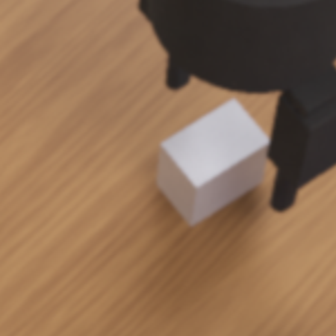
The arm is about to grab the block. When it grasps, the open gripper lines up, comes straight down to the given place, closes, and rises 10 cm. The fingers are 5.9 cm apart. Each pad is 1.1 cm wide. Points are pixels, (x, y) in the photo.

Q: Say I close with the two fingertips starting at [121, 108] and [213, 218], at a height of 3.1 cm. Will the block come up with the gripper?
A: No
